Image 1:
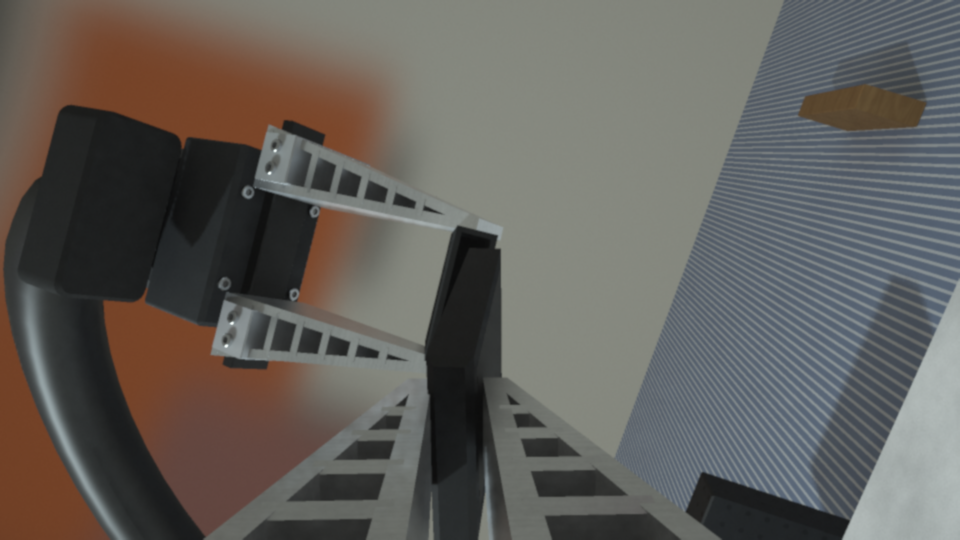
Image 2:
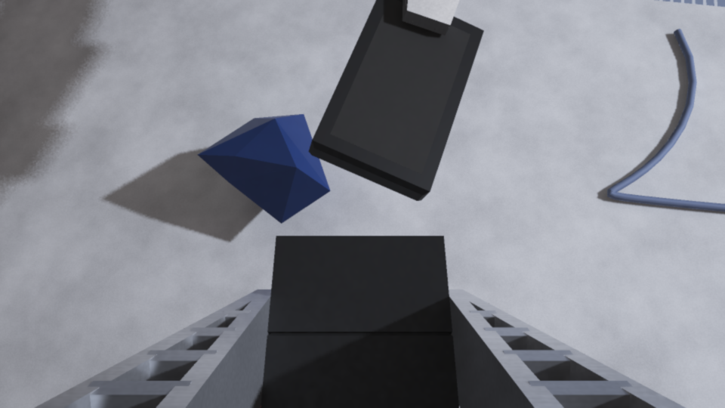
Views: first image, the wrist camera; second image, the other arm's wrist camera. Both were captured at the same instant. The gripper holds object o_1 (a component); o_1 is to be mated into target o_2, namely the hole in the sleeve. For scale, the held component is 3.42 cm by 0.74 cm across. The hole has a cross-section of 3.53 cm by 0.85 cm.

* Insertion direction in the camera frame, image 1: [-0.07, 0.01, 1.00]
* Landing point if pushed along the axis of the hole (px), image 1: [479, 308]

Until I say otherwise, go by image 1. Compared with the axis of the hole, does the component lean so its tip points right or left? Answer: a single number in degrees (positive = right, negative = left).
10.0

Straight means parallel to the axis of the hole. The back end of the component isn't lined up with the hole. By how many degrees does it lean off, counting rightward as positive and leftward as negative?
-10.0°
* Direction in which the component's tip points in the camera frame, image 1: [0.10, -0.30, 0.95]
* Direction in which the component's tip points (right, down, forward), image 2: [-0.34, 0.86, -0.38]

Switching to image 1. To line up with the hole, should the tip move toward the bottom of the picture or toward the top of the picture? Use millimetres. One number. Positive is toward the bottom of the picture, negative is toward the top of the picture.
-3.1

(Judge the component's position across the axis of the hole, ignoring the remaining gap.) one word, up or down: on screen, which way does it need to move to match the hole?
up
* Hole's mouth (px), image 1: [461, 297]
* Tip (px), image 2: [366, 175]
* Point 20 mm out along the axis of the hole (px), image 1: [465, 301]
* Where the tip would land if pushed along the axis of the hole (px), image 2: [367, 255]
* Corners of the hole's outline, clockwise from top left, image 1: [461, 231], [491, 239], [461, 363], [431, 356]
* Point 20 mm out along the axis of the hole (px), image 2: [359, 175]
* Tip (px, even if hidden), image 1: [486, 314]

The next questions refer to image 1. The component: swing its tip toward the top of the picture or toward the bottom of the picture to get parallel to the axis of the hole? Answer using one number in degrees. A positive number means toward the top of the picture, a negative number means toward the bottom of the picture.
-17.8

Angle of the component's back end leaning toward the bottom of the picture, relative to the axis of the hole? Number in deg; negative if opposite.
17.8

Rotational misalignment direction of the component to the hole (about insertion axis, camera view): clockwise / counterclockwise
counterclockwise
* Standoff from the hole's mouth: 23.5 mm
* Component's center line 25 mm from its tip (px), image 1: [475, 359]
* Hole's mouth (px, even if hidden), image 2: [359, 246]
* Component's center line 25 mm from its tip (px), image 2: [395, 102]

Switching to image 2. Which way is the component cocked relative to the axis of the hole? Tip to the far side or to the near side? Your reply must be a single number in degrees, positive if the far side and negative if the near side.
5.7

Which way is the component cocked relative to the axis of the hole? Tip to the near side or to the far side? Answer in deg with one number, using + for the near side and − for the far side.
-5.7
